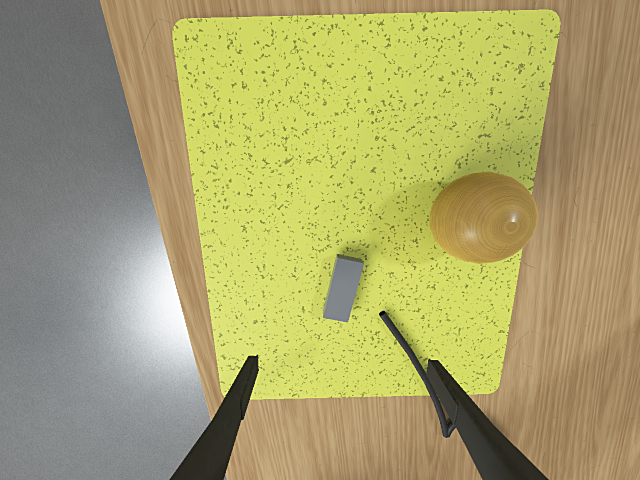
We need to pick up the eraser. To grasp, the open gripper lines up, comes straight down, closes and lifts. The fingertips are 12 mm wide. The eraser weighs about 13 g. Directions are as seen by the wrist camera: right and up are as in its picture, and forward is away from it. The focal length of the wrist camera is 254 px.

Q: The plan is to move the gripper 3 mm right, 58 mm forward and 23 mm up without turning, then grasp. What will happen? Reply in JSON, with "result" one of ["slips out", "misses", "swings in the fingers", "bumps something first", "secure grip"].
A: {"result": "misses"}

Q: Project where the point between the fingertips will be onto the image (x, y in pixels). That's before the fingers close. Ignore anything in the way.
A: [340, 305]

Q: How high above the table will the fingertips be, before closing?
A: 15 mm
